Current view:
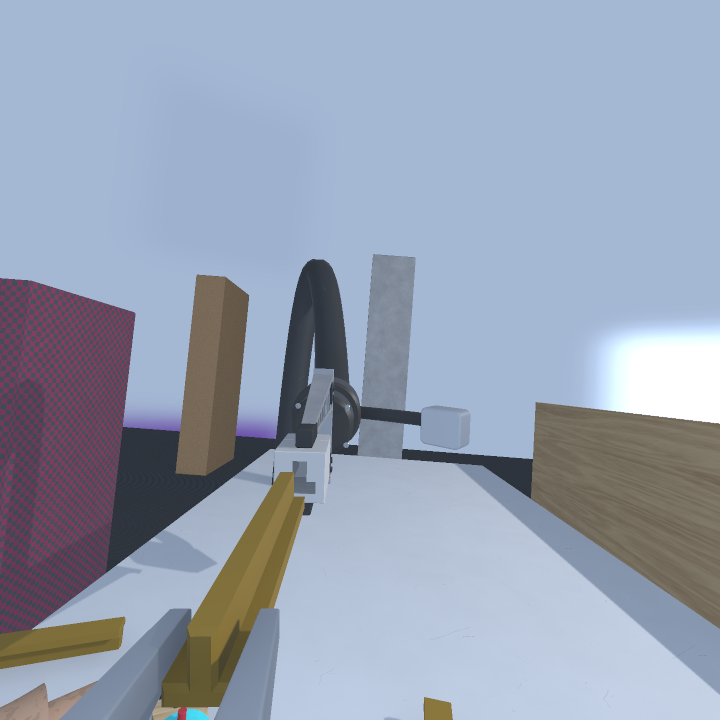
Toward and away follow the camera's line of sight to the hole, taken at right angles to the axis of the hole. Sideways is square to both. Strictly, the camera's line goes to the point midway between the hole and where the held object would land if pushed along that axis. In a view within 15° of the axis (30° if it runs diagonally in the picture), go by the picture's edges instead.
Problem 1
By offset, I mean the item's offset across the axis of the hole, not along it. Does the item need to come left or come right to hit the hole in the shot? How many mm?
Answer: Right, 3.0 mm

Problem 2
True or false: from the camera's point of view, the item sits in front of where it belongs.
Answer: True

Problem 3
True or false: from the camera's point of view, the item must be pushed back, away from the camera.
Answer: True
